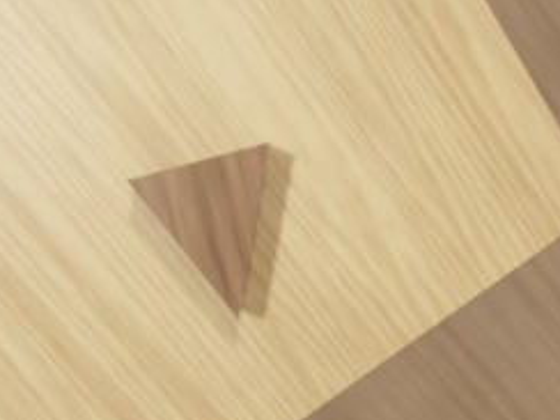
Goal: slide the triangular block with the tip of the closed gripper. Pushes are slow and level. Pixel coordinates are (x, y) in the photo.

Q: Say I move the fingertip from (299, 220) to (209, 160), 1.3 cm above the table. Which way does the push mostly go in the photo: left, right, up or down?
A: left

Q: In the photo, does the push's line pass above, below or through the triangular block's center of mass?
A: Above it

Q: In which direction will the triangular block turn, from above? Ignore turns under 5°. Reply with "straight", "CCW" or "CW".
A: CCW
